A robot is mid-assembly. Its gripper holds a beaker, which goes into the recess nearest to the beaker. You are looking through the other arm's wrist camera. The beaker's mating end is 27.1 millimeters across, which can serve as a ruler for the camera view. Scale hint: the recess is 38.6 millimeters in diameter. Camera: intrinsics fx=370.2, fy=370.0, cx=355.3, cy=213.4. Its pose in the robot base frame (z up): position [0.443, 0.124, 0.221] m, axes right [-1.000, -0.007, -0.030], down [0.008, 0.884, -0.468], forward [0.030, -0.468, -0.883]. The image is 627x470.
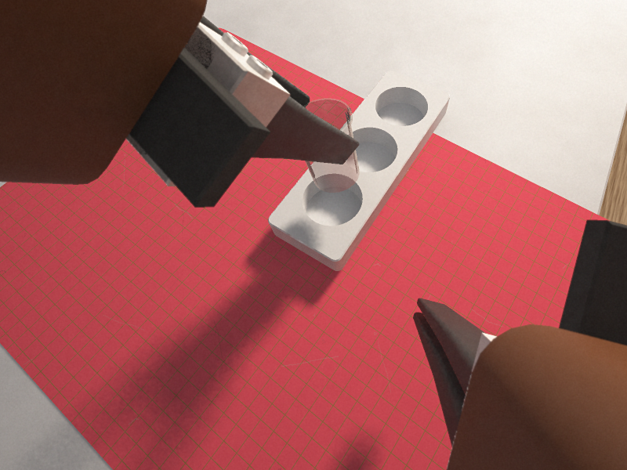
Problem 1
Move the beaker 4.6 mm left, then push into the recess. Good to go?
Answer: No. Tilt the beaker's upper end 6° right and 10° toward the camera, pivoting on its lower end. Then make that move, and slide it straight in.

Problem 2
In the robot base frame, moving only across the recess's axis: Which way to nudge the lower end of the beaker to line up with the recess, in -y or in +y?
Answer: +y

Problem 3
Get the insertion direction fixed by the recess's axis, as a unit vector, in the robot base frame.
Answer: [0.00, 0.00, -1.00]

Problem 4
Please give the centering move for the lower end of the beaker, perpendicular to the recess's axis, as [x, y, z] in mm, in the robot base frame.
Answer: [4.4, 1.3, 0.0]
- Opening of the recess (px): [332, 198]
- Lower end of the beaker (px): [336, 174]
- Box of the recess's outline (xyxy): [302, 173, 362, 225]
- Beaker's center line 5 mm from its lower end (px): [334, 168]
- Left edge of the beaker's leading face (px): [313, 179]
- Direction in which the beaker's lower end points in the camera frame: [0.17, 0.59, 0.79]
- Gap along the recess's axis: 25.4 mm
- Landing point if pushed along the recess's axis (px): [339, 196]
